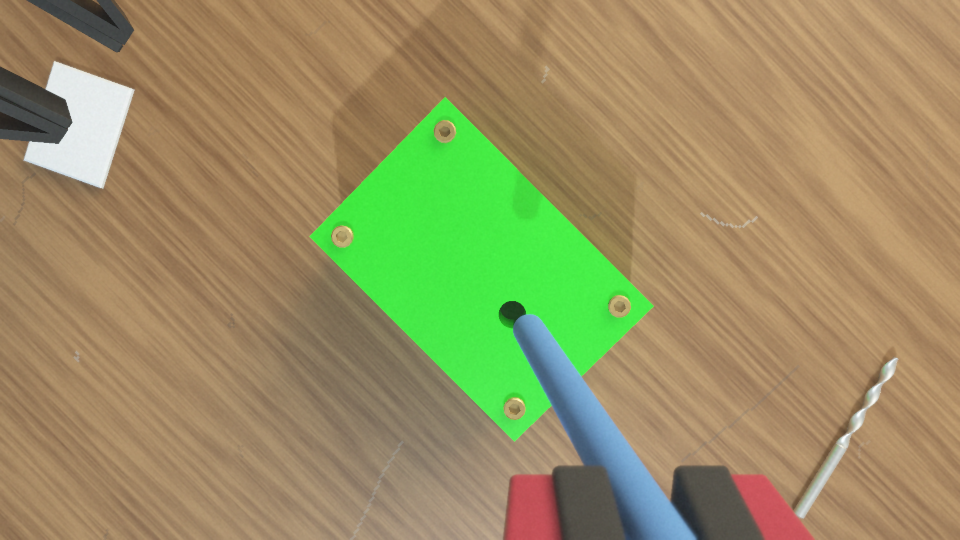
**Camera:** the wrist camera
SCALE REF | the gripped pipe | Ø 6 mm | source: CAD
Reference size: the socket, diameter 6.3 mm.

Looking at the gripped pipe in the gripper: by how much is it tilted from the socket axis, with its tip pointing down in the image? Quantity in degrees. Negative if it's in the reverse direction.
-9.5

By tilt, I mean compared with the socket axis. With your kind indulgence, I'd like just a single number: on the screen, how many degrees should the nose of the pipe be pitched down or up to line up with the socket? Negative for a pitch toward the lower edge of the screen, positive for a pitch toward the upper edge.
-9.5°

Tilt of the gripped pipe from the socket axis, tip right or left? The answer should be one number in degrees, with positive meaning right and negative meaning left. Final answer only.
-9.5

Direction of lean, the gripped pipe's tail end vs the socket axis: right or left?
right

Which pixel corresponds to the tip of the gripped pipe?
(528, 329)

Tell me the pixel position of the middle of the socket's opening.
(512, 314)

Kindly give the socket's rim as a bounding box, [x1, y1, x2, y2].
[498, 300, 526, 328]

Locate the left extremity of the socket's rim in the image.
(498, 314)

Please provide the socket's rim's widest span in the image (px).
28 px

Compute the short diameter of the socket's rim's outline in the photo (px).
27 px

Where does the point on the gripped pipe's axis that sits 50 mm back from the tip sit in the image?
(602, 449)

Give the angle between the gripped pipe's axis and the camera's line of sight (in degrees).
20.4 degrees

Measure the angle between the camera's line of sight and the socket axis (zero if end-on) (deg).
6.6 degrees

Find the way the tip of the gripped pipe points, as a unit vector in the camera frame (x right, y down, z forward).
[-0.12, -0.22, 0.97]

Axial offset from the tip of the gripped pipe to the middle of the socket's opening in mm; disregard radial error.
Unclear from nearly end-on: about 18 to 35 mm. A look from the side would help.

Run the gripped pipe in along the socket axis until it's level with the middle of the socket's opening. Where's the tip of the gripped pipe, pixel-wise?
(526, 314)
